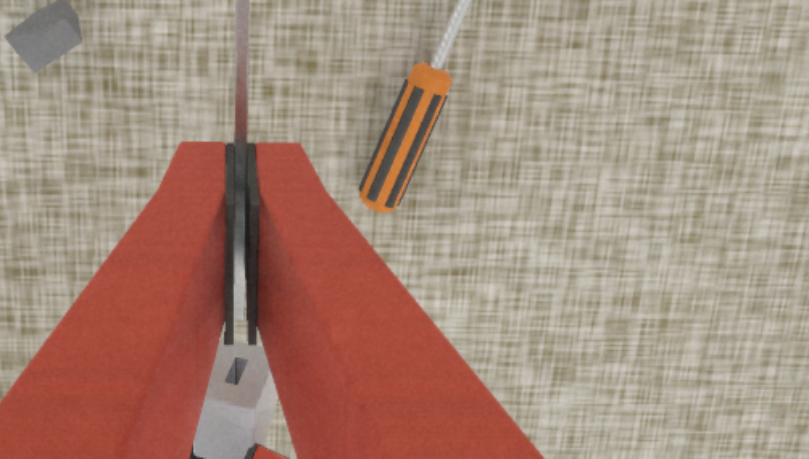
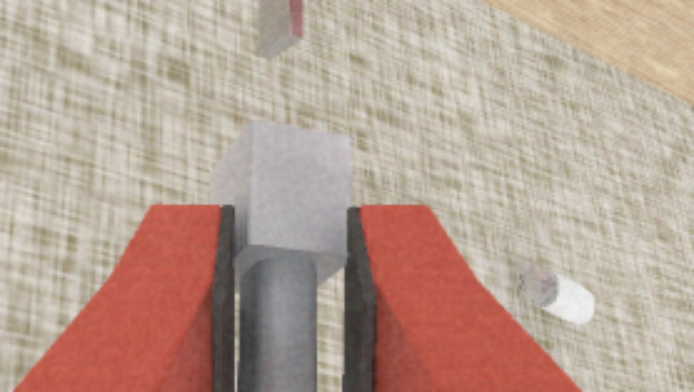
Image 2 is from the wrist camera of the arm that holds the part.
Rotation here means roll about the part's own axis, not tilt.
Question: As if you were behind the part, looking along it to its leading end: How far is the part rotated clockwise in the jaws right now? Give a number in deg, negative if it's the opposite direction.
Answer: +19
